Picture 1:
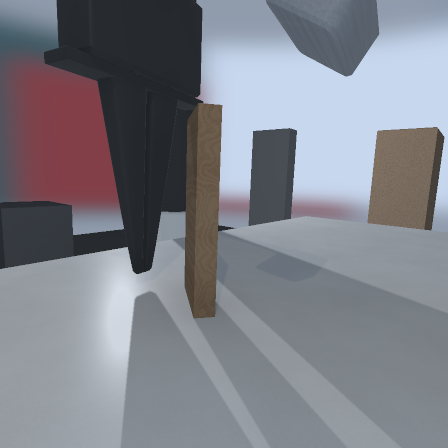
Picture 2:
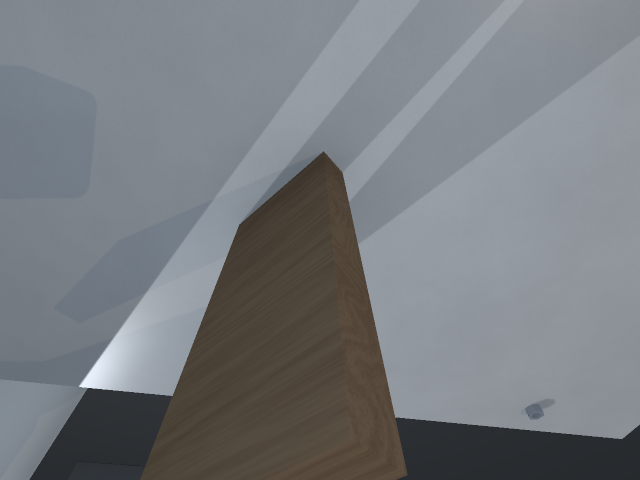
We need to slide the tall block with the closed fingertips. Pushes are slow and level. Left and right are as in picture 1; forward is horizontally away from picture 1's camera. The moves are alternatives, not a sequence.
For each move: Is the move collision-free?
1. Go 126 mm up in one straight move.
Yes.
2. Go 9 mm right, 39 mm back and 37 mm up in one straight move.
Yes.
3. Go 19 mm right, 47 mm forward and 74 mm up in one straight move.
Yes.
